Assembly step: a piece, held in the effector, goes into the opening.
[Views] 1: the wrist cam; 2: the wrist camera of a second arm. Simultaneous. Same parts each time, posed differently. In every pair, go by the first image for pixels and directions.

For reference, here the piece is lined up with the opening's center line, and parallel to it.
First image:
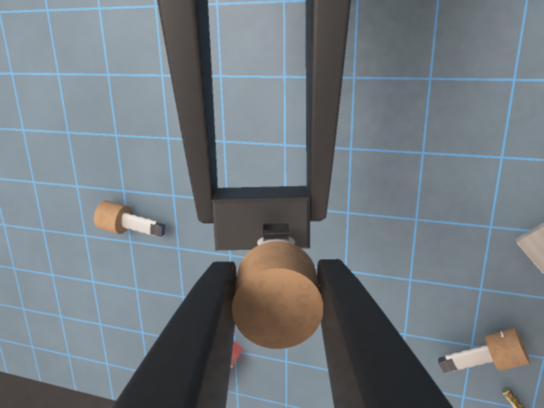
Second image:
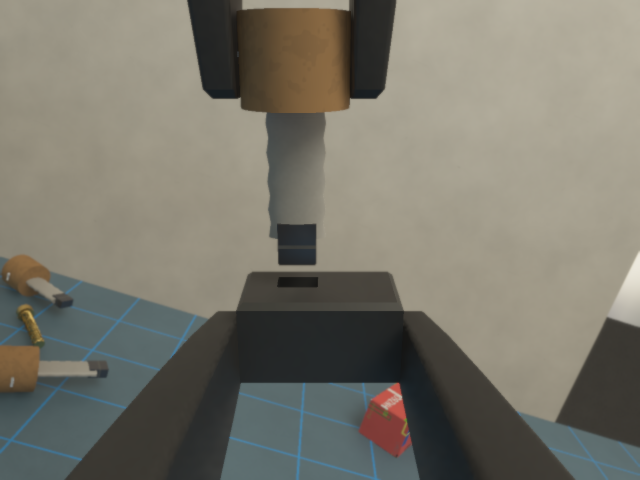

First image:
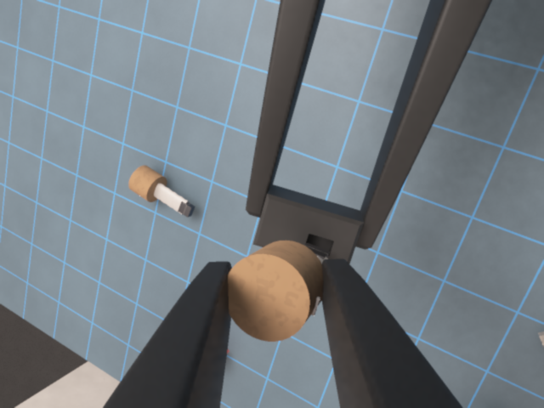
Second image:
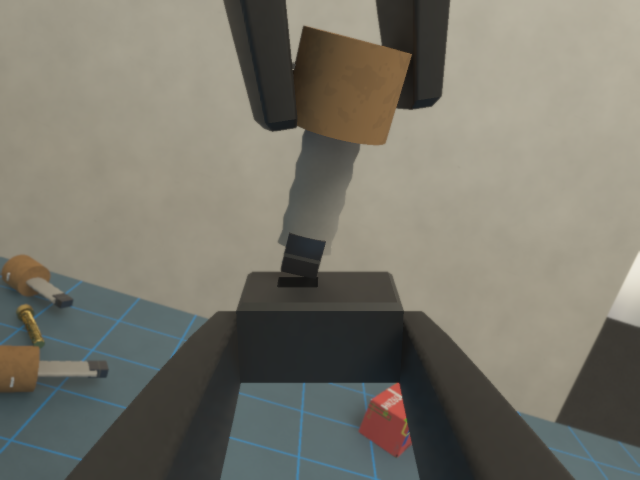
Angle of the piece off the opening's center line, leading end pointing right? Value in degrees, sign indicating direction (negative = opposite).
13
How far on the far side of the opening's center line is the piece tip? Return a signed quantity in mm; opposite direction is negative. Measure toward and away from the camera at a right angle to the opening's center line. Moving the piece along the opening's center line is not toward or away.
2.3
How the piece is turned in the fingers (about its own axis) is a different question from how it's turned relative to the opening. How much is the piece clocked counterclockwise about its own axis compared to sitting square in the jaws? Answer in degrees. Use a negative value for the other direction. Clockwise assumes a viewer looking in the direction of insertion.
-19
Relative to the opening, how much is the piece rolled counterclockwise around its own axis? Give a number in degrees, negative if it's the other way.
0
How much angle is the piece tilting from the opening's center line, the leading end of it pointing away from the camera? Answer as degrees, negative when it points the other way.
6
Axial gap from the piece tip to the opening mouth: 1.4 mm

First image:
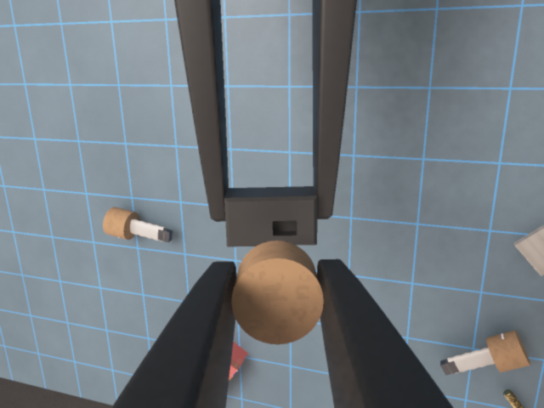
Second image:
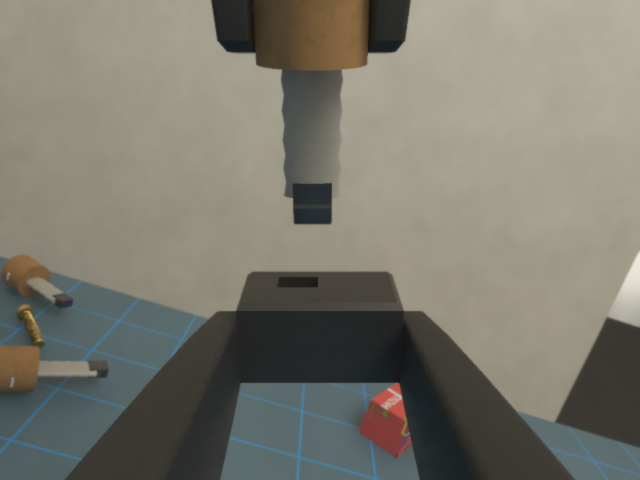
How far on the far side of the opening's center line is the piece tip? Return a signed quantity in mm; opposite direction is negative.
2.5
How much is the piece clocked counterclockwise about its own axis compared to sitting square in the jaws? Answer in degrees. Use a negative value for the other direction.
0
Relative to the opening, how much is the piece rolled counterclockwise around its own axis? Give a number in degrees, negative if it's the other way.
0
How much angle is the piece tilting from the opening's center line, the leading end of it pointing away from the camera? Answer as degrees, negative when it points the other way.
5
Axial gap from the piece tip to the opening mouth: 11.8 mm

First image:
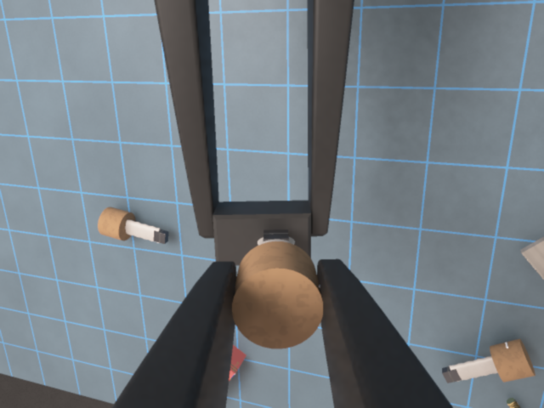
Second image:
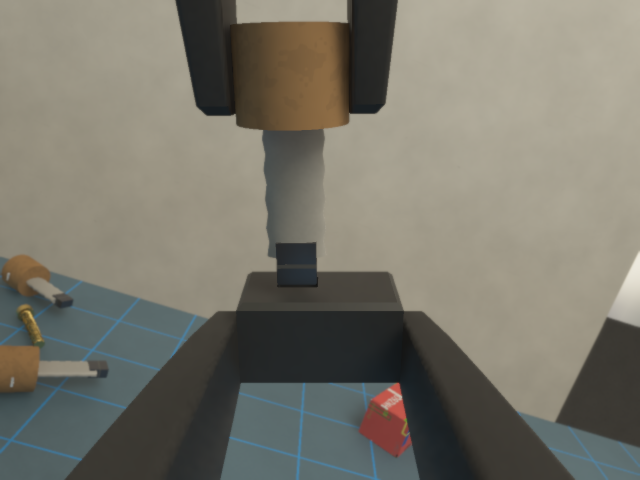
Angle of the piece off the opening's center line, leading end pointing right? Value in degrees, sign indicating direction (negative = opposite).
-1
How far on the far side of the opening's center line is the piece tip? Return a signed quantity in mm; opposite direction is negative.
-4.3
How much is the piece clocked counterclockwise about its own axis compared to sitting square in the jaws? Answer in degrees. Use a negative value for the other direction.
0
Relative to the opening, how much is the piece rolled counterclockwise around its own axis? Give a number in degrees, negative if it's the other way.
0
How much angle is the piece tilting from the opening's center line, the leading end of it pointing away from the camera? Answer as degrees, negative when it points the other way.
0
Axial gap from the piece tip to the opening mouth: 2.2 mm
